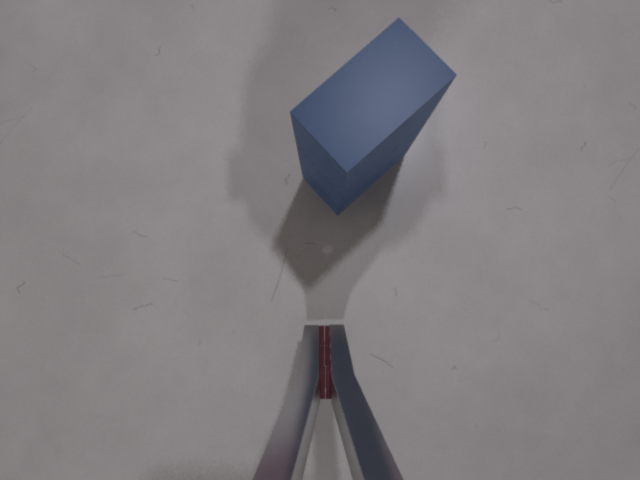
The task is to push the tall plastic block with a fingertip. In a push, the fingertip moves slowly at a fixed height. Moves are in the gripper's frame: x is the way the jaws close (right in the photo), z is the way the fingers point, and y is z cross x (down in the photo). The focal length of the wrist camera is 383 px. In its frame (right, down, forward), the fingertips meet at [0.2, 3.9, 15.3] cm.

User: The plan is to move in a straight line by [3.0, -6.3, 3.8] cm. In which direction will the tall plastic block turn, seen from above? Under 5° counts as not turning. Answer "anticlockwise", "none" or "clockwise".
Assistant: anticlockwise
